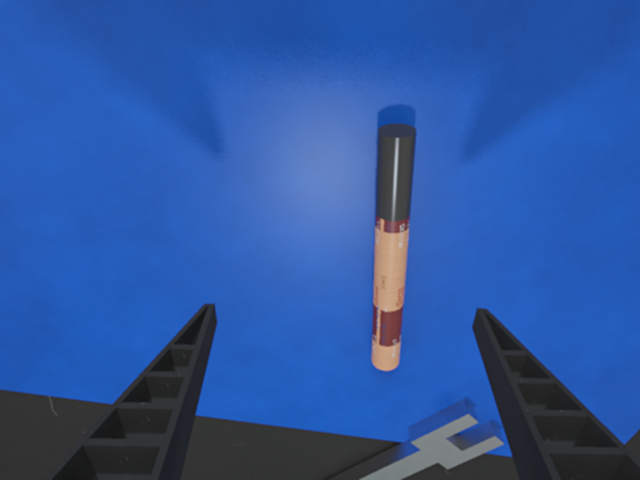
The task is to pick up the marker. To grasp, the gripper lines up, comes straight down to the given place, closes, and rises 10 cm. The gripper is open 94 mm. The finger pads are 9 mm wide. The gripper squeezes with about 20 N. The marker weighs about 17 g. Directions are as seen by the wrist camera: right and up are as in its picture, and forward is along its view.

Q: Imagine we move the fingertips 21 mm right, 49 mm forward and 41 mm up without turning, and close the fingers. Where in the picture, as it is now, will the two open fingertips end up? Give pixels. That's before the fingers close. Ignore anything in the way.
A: (284, 210) and (486, 213)

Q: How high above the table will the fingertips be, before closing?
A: 8 mm

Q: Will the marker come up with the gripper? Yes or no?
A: Yes
